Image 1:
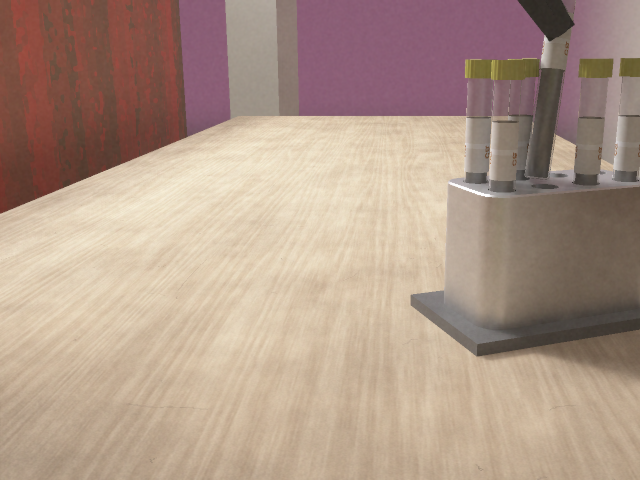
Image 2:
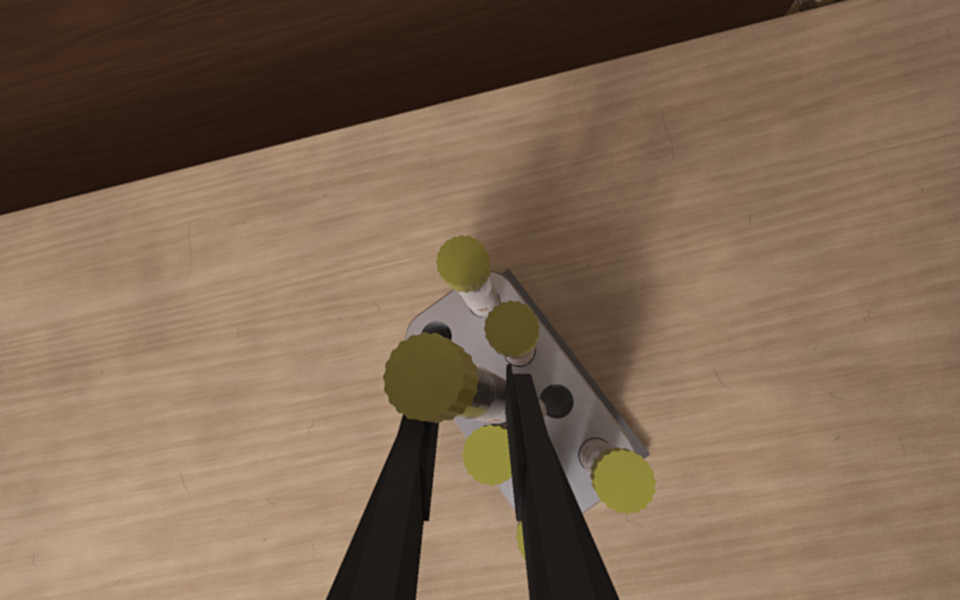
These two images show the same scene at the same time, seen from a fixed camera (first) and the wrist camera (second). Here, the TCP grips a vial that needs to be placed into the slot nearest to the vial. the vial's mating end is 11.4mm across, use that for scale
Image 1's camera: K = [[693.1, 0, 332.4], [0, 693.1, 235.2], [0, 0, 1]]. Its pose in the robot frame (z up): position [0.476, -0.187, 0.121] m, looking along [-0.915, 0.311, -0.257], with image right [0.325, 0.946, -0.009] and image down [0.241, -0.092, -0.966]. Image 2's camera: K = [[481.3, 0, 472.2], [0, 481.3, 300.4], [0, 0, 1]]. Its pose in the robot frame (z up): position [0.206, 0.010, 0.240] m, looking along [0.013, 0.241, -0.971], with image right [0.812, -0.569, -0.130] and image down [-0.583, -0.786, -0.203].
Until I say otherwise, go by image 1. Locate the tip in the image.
(536, 178)
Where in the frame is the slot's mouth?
(544, 186)
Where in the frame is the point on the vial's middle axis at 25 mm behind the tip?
(544, 125)
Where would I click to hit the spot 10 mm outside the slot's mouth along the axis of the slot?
(546, 164)
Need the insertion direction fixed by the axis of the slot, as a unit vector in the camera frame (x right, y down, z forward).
[0.01, 0.97, 0.26]
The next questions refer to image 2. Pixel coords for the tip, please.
(530, 412)
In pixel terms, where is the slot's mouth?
(556, 401)
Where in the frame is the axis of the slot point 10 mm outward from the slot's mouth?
(557, 401)
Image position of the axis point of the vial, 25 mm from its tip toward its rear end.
(516, 407)
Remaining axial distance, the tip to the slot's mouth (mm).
1.8 mm
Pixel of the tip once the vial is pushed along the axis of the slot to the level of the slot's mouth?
(530, 411)
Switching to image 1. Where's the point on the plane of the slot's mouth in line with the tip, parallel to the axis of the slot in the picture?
(536, 182)
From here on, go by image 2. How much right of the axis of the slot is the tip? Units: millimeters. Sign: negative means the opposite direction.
-9.3
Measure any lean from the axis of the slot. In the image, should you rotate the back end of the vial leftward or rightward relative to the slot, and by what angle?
Rightward, 9°
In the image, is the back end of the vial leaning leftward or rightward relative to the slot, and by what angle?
Leftward, 9°
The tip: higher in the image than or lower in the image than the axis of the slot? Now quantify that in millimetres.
3.8 mm lower
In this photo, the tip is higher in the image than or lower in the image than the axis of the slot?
lower
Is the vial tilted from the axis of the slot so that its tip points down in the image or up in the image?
down
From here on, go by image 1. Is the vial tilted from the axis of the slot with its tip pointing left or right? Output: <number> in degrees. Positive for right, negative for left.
-4
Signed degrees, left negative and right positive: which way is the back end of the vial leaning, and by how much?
+4°
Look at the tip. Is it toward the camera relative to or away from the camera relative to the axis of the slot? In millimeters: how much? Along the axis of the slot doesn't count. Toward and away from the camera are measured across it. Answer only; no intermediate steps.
9.2 mm away
